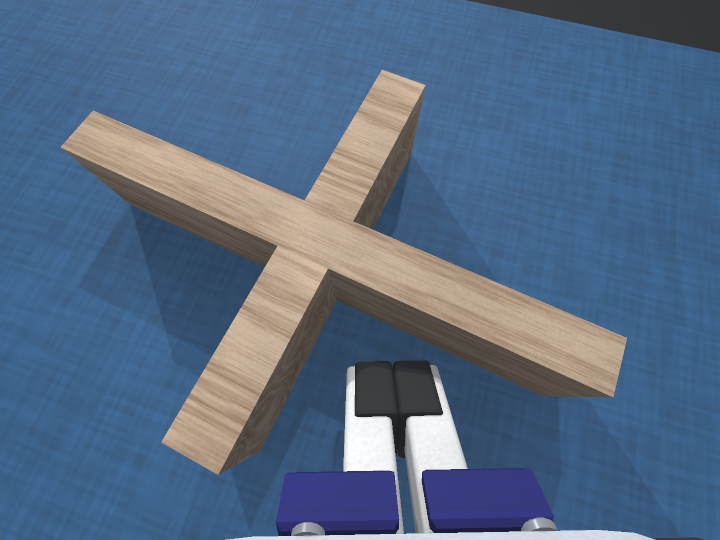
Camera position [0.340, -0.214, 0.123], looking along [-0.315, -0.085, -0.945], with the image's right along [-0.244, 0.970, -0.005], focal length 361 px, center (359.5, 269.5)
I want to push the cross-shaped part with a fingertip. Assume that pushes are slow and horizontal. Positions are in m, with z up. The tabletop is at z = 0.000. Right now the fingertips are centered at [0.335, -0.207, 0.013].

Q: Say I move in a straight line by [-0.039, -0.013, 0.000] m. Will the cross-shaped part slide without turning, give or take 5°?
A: No

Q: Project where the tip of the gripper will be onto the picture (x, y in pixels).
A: [379, 251]

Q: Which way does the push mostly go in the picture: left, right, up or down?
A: up

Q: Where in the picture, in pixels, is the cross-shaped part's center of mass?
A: [322, 256]
